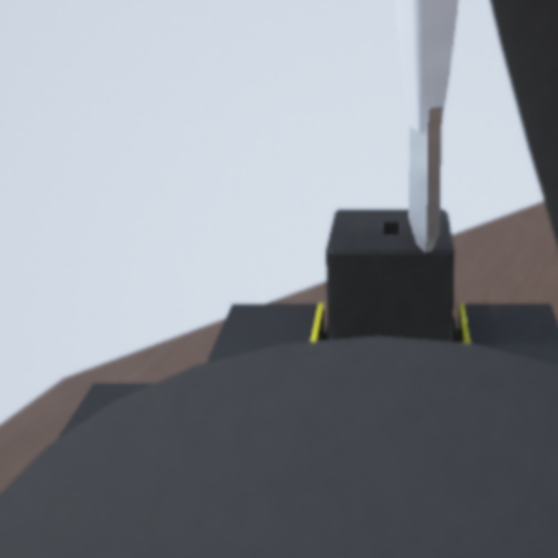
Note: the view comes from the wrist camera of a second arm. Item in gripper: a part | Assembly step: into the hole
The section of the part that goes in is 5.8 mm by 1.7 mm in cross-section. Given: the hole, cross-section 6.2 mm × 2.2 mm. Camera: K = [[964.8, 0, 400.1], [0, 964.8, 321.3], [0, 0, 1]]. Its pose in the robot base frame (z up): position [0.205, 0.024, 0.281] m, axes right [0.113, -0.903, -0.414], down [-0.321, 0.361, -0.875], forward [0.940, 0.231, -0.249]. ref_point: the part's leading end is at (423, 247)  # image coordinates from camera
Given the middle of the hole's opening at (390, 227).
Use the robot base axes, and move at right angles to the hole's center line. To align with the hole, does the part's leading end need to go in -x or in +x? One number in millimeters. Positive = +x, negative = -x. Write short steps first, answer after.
Move right ≈ -4.3 mm, along [0.11, -0.90, -0.41]
Move away from the camera ≈ 9.6 mm, along [0.99, 0.07, 0.09]
x: -4.3 × 0.11 + 9.6 × 0.99 = 9.0 mm
Answer: 9.0
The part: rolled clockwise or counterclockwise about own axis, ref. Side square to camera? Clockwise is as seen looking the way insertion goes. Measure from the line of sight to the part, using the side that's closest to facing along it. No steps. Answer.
counterclockwise
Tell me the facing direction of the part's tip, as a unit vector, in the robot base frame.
[0.16, 0.43, -0.89]
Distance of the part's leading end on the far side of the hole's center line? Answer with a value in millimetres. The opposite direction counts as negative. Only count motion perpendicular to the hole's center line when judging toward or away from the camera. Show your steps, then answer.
Tip at (423, 247), hole at (390, 227)
Gap along the axis ≈ 0.3 mm
Pushed straight in, it lands at (423, 249)
Its miss has a component of 21.8 px towards the camera
Scale that way ≈ 2.26 px/mm
Offset = 21.8 / 2.26 = 9.6 mm
Answer: -9.6
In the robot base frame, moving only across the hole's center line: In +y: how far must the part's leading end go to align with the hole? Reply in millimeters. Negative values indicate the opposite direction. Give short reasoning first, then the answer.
Move right ≈ -4.3 mm, along [0.11, -0.90, -0.41]
Move away from the camera ≈ 9.6 mm, along [0.99, 0.07, 0.09]
y: -4.3 × -0.9 + 9.6 × 0.07 = 4.5 mm
Answer: 4.5
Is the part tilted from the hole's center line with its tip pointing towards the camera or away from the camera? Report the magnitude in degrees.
away, 6°
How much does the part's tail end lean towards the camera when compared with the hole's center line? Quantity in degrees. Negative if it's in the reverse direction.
6
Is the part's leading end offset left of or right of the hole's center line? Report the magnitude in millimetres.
right, 4.3 mm
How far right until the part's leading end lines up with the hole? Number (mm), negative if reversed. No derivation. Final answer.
-4.3
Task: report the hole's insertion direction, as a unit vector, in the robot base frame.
[0.05, 0.42, -0.91]
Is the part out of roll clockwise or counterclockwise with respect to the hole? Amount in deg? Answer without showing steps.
counterclockwise, 21°
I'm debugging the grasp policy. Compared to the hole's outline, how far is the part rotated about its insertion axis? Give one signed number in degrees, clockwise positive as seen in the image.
-21°
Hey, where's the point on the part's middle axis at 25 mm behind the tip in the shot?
(426, 43)
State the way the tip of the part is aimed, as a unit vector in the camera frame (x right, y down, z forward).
[0.00, 0.88, 0.47]
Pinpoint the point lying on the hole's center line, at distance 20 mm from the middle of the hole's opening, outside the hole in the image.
(390, 75)
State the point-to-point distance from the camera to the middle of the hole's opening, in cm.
13.0 cm
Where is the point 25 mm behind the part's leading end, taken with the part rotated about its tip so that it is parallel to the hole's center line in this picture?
(425, 40)
